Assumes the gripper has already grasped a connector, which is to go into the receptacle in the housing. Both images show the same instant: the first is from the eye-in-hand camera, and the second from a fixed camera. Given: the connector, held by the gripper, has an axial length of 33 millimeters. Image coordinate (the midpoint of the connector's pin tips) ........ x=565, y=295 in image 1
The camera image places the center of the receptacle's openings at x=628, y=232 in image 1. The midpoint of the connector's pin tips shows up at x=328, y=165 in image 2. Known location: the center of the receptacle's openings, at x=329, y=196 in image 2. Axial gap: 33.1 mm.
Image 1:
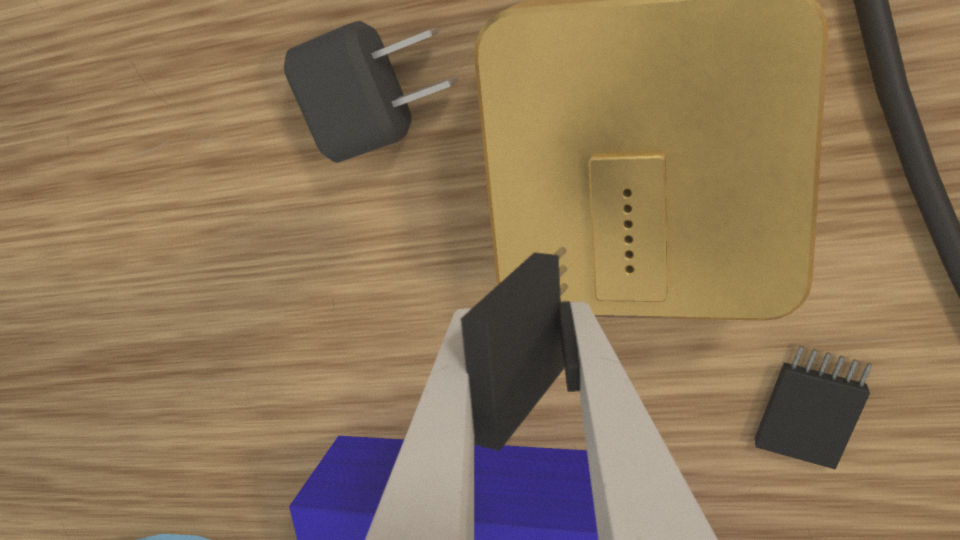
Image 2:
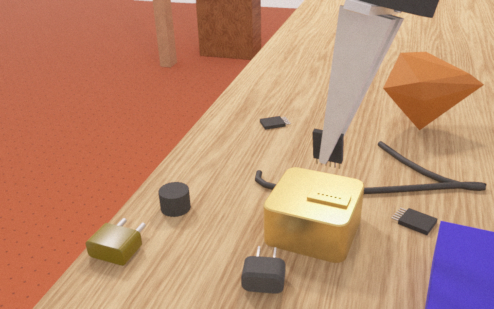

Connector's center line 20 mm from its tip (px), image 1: x=517, y=346
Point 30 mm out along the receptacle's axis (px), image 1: x=614, y=290
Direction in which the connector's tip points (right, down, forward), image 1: [0.47, -0.39, 0.80]
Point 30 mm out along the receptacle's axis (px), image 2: x=331, y=164
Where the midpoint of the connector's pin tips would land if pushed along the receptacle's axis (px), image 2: x=325, y=201
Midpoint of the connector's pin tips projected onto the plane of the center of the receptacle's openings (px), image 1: x=588, y=231
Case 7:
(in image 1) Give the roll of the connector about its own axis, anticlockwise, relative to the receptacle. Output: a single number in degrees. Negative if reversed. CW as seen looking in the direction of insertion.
-1.2
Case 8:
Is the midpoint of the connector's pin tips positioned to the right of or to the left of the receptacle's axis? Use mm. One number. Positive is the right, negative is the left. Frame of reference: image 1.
-8.3
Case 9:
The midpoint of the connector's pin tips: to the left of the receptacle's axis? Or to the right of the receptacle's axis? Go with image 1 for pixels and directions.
Left
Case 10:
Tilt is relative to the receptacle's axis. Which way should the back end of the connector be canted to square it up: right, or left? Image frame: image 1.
It should be canted right.
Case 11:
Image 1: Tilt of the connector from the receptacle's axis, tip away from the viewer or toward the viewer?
Toward
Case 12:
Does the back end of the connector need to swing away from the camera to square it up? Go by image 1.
No
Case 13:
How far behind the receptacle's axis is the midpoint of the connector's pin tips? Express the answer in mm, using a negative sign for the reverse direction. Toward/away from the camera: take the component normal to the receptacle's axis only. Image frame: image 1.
2.3
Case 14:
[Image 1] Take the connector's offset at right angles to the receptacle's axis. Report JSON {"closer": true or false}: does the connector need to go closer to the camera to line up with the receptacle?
{"closer": true}
